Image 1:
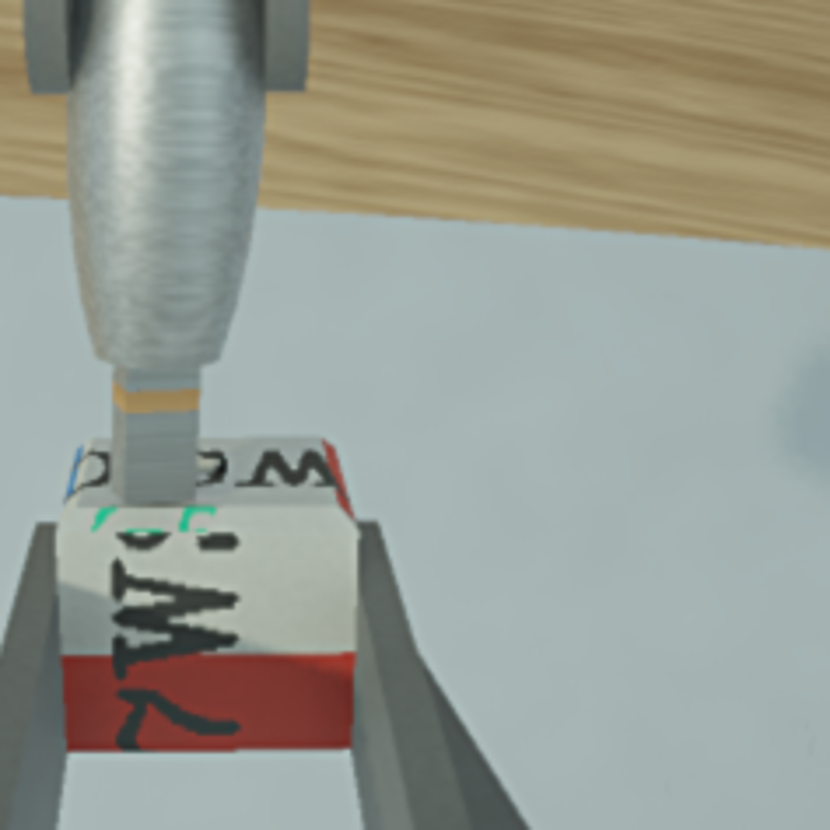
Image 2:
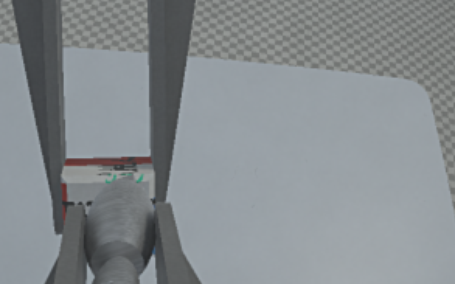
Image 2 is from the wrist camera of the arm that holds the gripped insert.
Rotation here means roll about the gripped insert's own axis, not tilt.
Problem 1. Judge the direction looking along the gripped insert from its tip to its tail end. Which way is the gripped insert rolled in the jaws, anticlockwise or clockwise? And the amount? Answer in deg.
19° clockwise

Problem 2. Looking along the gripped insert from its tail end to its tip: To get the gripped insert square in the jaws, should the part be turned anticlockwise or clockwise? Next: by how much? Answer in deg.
19° clockwise
